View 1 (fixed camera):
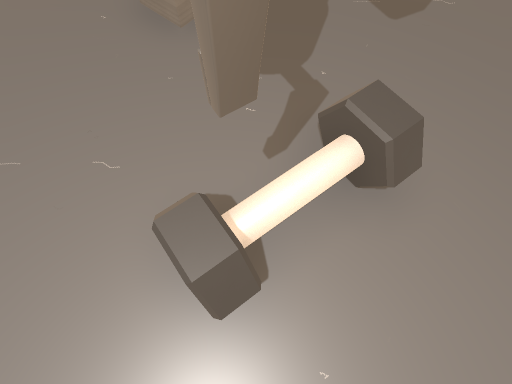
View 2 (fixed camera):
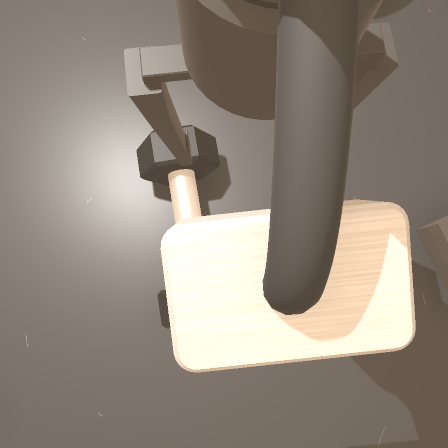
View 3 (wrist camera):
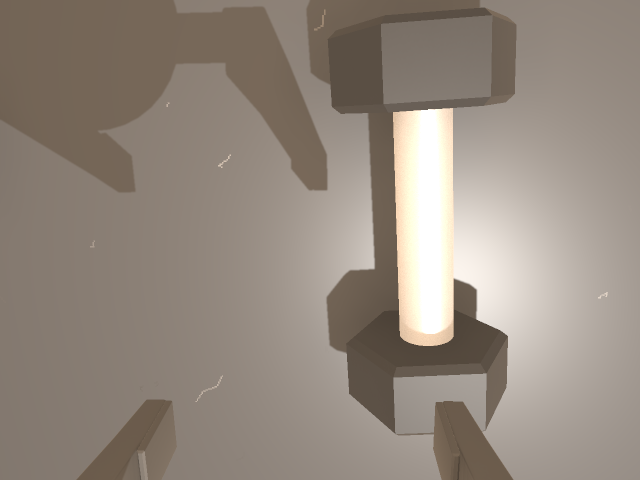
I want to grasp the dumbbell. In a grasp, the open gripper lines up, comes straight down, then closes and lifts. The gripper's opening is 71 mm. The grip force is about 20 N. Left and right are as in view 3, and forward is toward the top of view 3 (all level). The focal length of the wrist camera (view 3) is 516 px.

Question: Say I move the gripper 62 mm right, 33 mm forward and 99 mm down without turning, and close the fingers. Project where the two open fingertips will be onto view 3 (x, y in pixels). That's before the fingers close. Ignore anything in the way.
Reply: (378, 226) and (541, 225)

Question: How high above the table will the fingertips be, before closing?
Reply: 27 mm

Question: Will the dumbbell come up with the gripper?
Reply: Yes
